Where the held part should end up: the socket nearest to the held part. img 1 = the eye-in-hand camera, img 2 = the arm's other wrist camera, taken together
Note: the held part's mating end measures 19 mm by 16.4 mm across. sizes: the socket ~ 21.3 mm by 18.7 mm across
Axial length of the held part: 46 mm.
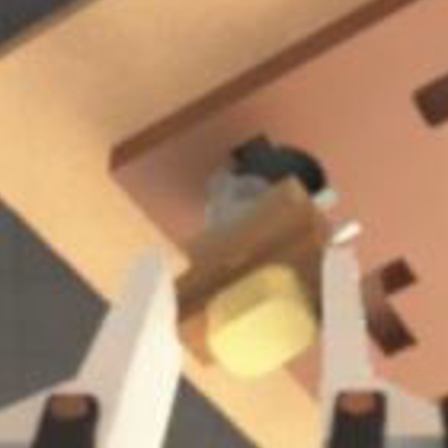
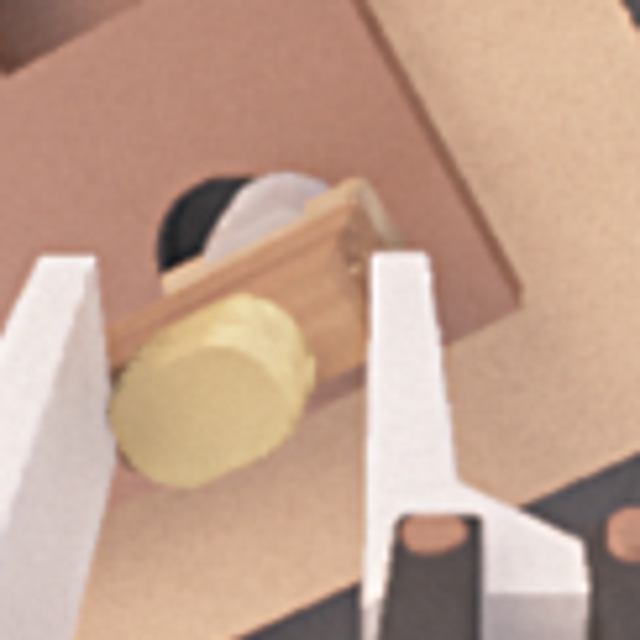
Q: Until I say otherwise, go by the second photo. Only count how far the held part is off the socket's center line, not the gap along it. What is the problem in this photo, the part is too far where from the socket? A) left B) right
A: B

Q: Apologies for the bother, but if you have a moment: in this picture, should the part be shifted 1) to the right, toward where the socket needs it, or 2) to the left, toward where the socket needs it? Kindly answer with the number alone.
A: 2

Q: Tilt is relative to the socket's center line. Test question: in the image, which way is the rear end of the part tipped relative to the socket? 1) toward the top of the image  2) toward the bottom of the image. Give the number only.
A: 2

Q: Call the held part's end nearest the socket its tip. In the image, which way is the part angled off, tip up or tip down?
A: Tip up

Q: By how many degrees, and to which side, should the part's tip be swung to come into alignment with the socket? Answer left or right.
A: 2 degrees, left

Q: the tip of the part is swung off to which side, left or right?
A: right

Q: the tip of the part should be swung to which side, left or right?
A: left

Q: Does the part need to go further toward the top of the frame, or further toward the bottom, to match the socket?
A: Further toward the bottom
